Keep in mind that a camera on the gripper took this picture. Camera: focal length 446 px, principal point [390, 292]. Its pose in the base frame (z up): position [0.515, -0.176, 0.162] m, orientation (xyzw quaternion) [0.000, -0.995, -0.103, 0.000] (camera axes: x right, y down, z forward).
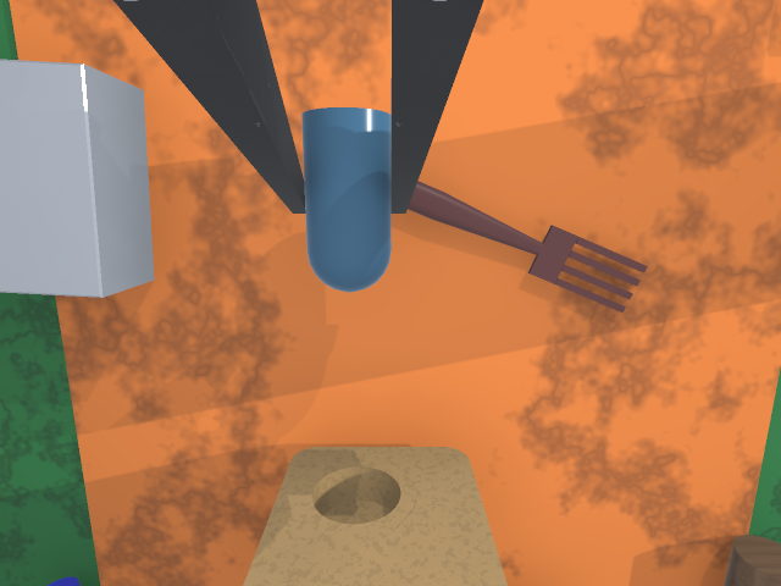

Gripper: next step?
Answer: It's lined up and straight, so push it straight in.
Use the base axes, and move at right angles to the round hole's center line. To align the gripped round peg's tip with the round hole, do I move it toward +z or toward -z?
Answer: -z
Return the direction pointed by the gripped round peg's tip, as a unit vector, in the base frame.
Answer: [0.00, 1.00, 0.00]
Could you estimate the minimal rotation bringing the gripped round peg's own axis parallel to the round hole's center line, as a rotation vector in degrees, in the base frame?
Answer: [0, 0, 0]
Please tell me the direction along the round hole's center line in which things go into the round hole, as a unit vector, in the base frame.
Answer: [0.00, 1.00, 0.00]
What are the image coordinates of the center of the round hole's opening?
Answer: [356, 492]
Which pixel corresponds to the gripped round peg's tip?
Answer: [350, 290]
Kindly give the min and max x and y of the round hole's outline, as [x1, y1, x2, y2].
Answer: [312, 467, 400, 523]
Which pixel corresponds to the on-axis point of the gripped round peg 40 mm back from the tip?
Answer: [347, 145]
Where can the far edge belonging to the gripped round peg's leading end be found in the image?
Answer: [350, 288]
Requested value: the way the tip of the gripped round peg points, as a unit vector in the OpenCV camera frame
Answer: [0.00, 0.98, 0.21]
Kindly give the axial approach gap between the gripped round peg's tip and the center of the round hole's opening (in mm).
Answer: 66 mm
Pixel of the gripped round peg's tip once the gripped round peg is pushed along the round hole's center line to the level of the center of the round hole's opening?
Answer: [354, 494]
